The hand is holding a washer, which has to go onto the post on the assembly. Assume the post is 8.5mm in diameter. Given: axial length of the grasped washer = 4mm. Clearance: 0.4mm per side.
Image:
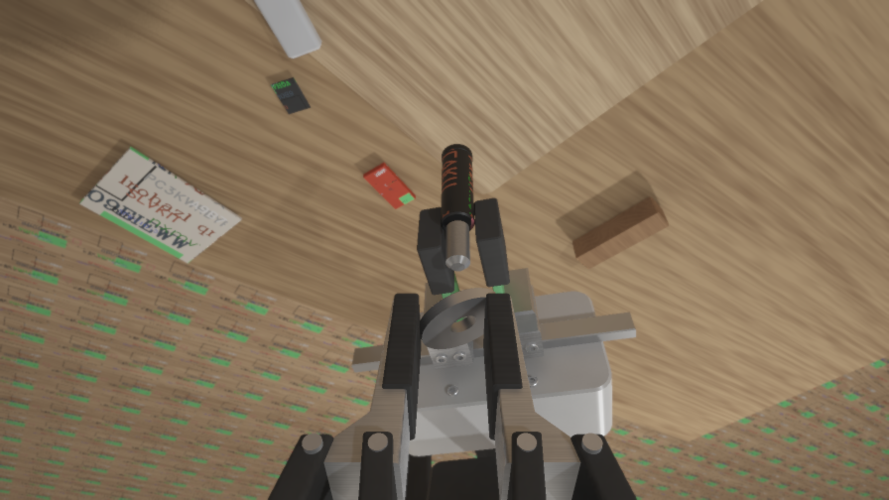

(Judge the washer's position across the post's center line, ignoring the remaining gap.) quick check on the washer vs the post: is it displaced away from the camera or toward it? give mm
away from the camera, 7.8 mm
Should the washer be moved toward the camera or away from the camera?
toward the camera
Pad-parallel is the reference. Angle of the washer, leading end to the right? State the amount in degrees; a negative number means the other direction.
-21.7
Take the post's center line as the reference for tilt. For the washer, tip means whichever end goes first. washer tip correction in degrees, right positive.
21.6
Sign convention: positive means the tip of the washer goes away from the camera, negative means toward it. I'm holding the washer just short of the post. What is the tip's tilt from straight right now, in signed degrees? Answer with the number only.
-2.4
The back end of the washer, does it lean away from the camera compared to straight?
Yes
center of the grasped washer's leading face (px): (458, 314)
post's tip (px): (458, 267)
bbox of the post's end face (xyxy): [451, 262, 464, 271]
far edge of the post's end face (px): (458, 271)
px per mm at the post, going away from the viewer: 1.8
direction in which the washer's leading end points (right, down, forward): [-0.37, -0.73, 0.57]
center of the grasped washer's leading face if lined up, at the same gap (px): (458, 301)
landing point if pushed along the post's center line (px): (458, 280)
